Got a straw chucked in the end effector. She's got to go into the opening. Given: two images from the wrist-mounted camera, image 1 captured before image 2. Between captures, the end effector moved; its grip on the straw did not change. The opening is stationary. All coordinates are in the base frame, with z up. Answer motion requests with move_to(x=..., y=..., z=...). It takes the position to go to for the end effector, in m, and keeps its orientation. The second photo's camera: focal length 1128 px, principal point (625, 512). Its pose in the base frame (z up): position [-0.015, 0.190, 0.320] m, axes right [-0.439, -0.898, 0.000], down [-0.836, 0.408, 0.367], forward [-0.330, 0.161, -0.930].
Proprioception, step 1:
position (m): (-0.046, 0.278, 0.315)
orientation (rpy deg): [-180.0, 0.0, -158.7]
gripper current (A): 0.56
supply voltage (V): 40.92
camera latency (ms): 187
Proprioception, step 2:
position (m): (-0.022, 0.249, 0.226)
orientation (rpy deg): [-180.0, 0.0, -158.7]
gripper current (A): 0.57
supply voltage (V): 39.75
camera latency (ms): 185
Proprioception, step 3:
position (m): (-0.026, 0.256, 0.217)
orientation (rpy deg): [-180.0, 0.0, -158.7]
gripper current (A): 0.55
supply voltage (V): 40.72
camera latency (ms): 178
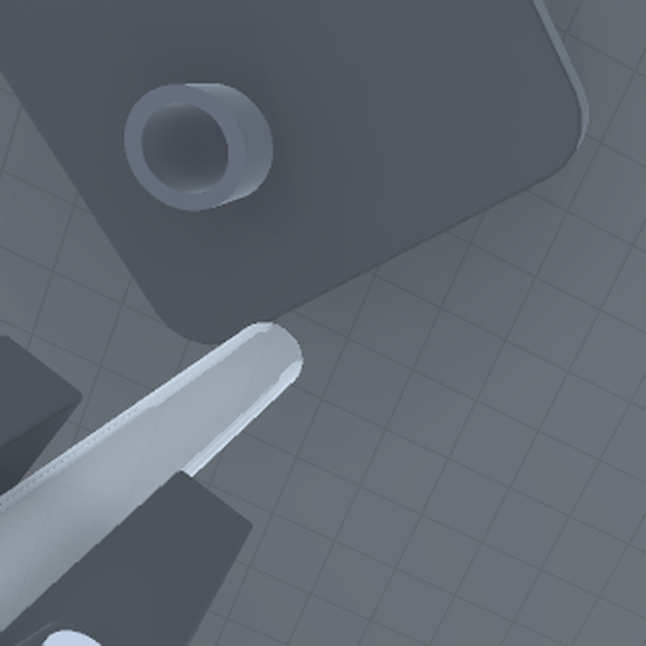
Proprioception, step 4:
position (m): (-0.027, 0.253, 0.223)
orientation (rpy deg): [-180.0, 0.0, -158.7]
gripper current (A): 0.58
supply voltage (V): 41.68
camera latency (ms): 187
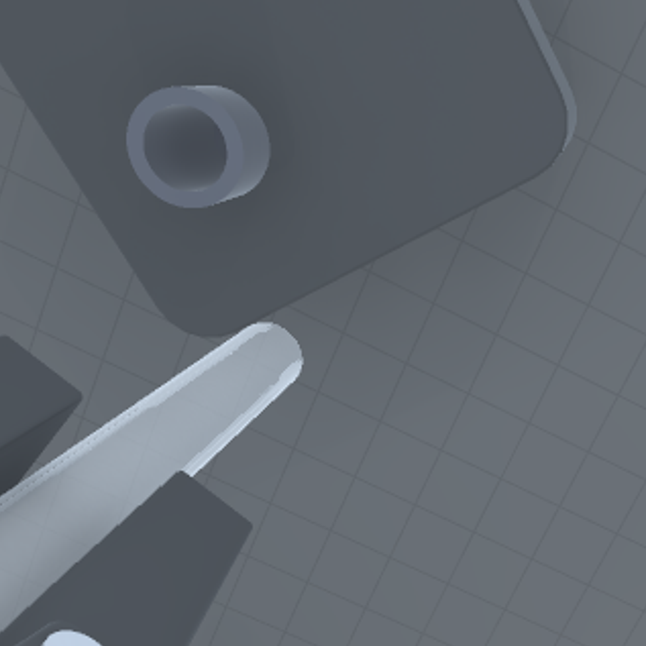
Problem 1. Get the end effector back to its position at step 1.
move_to(x=-0.046, y=0.278, z=0.315)
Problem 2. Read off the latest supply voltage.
41.68 V
